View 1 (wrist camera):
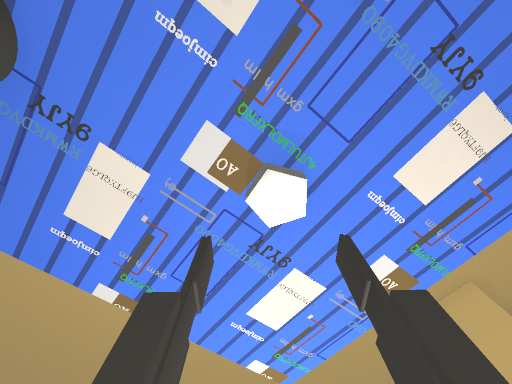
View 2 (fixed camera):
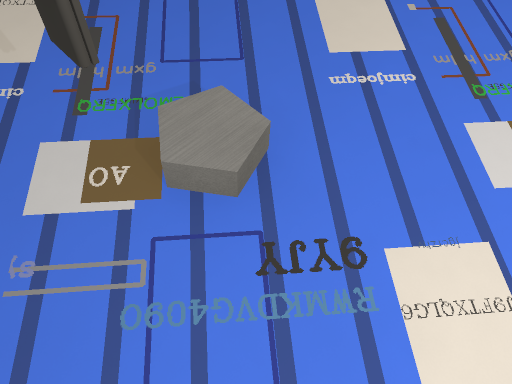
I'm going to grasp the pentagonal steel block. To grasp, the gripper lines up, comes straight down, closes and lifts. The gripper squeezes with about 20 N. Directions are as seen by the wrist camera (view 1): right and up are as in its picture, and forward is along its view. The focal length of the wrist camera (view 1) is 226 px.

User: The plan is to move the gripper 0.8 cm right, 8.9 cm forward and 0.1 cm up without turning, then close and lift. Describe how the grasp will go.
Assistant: It slips out as the fingers close.
